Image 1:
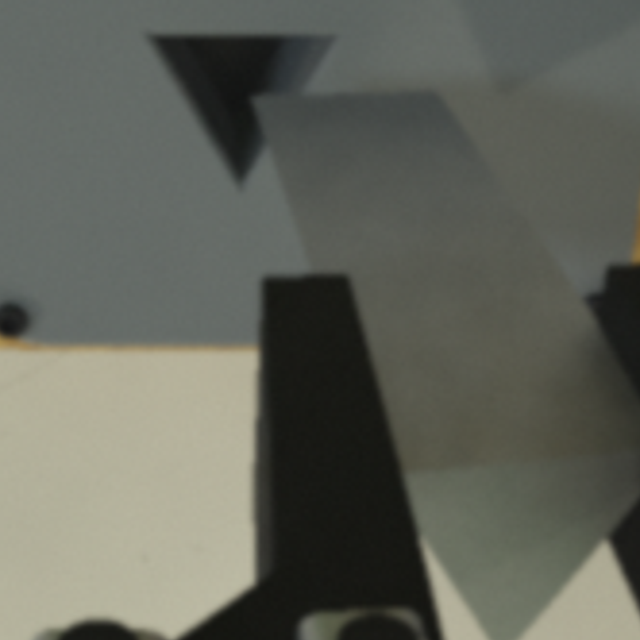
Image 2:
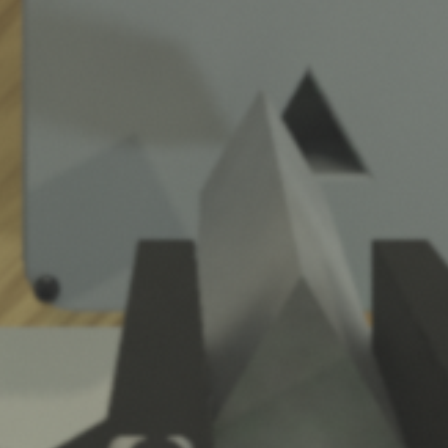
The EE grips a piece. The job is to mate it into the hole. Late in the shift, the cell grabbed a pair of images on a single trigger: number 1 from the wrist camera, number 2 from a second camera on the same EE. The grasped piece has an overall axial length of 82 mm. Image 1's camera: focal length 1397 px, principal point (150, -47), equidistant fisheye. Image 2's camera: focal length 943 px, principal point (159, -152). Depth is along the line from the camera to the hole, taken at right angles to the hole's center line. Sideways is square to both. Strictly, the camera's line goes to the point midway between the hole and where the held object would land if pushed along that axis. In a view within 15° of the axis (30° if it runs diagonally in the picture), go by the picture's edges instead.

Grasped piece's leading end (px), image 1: (342, 143)
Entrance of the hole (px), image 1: (245, 87)
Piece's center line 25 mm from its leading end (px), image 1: (381, 226)
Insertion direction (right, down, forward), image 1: [0.00, -0.25, 0.97]
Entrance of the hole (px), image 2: (307, 141)
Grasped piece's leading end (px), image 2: (261, 157)
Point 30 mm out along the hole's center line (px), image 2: (333, 191)
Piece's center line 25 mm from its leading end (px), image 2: (269, 205)
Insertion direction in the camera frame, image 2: [0.00, 0.00, 1.00]
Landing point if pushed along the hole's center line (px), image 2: (253, 132)
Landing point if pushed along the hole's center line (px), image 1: (327, 99)

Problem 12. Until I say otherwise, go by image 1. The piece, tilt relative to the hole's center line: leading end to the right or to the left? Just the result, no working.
Left

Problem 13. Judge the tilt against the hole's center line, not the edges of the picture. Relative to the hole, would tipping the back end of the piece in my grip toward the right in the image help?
No

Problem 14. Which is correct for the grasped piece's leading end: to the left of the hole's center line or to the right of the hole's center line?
Right

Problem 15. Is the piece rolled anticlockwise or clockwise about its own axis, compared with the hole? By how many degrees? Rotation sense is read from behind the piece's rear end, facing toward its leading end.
0.0°

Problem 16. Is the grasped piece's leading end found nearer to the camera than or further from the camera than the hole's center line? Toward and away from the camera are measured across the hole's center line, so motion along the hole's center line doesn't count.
Further

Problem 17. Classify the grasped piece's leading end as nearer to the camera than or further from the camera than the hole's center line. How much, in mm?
5 mm further
